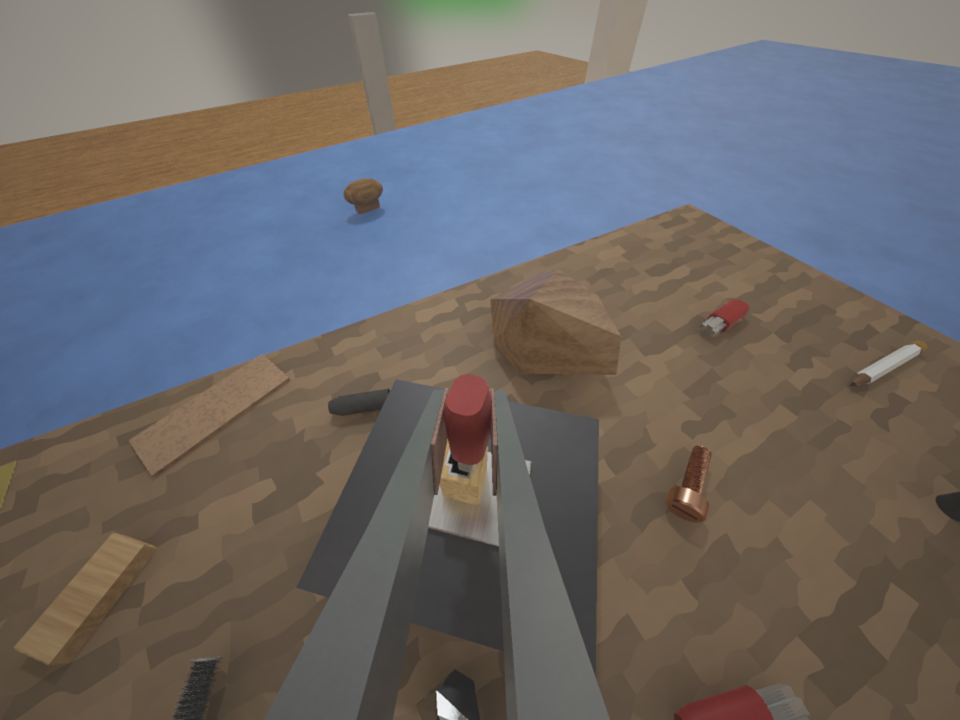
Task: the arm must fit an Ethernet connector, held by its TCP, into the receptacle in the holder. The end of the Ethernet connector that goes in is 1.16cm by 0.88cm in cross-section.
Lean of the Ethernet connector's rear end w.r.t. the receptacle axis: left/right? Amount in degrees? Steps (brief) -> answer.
Leading end at (471, 458)
30 mm back along its center line: (469, 424)
If it were straight, that would be at (469, 424)
The difference has a component of 0.0 px left
At about 2.96 px/mm, that's 0.0 / 2.96 = 0.0 mm
Its rear end leans asin(0.0 / 30) = 0° that way
So: 0 degrees

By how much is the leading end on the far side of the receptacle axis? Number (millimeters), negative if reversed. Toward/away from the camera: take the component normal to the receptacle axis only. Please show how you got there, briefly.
Leading end at (471, 458), receptacle at (462, 459)
Gap along the axis ≈ 2.6 mm
Pushed straight in, it lands at (471, 460)
Its miss has a component of 1.9 px towards the camera
Scale that way ≈ 2.33 px/mm
Offset = 1.9 / 2.33 = 0.8 mm
So: -0.8

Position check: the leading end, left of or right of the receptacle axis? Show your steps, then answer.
Leading end at (471, 458), receptacle at (462, 459)
Gap along the axis ≈ 2.6 mm
Pushed straight in, it lands at (471, 460)
Its miss has a component of 8.6 px right
Scale that way ≈ 2.41 px/mm
Offset = 8.6 / 2.41 = 3.6 mm
So: right
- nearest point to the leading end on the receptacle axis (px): (462, 457)
